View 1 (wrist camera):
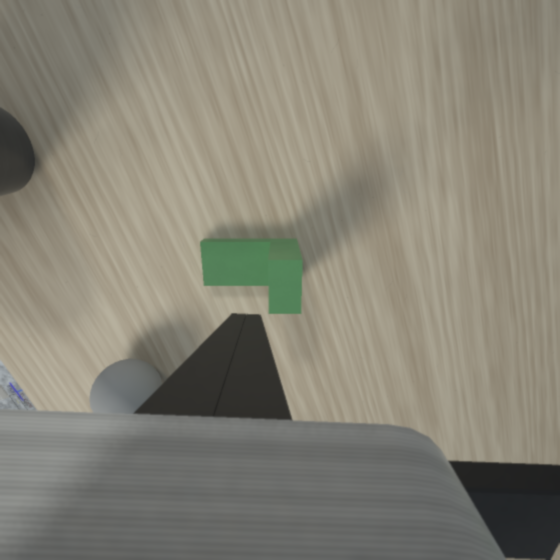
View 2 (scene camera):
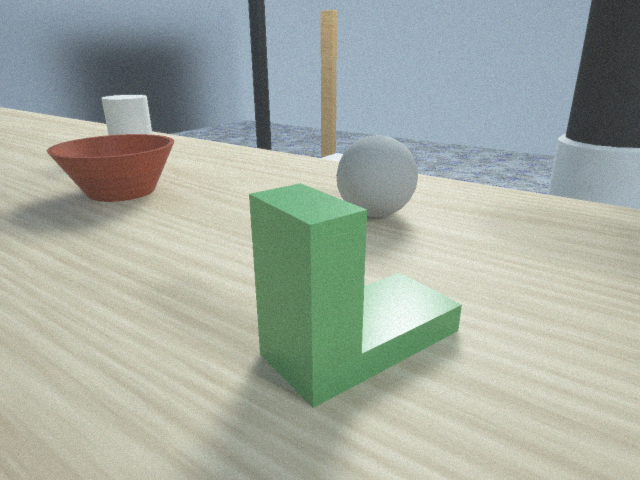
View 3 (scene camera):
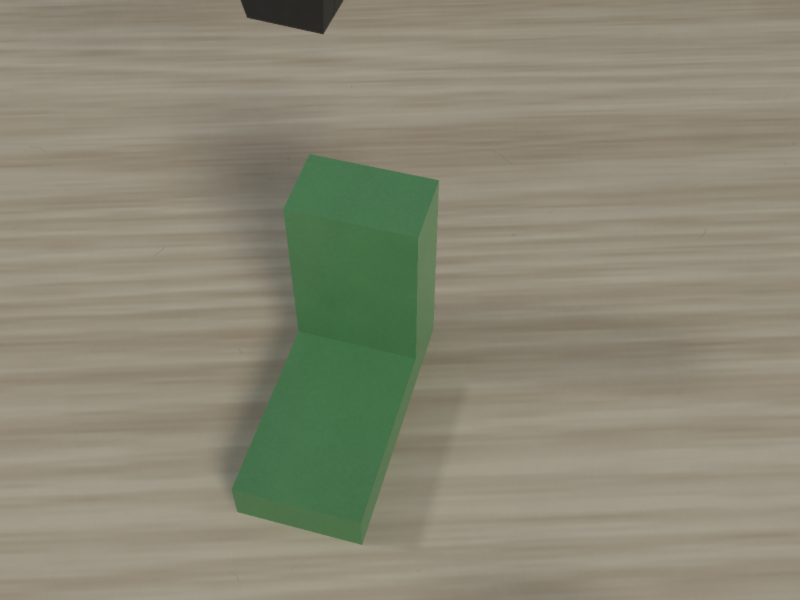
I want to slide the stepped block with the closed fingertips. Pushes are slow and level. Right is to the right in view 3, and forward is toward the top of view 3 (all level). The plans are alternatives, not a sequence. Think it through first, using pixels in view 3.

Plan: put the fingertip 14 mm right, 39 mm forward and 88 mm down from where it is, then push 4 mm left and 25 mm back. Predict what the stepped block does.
Center of mass: (353, 327)
Path: (380, 183) to (363, 251)
Looking along the push, its line passes 1 mm left of the center of mass.
That leaves almost no lever to turn it.
Answer: It slides along with almost no turn.

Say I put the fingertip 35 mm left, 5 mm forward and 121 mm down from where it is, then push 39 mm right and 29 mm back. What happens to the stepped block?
Center of mass: (353, 327)
Path: (206, 352) to (339, 439)
Looking along the push, its line passes 22 mm right of the center of mass.
Pushing on the right turns it counterclockwise.
Answer: It slides, and turns counterclockwise by about 45° (seen from above).

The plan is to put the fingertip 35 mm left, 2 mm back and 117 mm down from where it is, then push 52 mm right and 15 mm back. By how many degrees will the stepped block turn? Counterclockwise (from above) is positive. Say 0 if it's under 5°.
Center of mass: (353, 327)
Path: (202, 367) to (389, 413)
Looking along the push, its line passes 16 mm right of the center of mass.
Pushing on the right turns it counterclockwise.
Answer: 56

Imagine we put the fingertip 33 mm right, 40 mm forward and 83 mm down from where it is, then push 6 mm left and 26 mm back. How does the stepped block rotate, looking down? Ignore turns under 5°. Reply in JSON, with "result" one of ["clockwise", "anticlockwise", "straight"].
Center of mass: (353, 327)
Path: (447, 168) to (426, 240)
Looking along the push, its line passes 16 mm left of the center of mass.
Pushing on the left turns it clockwise.
Answer: {"result": "clockwise"}

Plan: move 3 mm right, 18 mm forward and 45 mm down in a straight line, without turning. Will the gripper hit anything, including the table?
Path of the gripper's tip: (295, 13) to (326, 122)
Height above the table: 127 mm to 83 mm
Nothing is in the way.
Answer: No.

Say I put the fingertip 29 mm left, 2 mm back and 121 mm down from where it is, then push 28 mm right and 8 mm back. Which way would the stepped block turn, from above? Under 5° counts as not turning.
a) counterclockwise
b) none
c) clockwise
Center of mass: (353, 327)
Path: (223, 374) to (321, 398)
Looking along the push, its line passes 14 mm right of the center of mass.
Pushing on the right turns it counterclockwise.
Answer: a
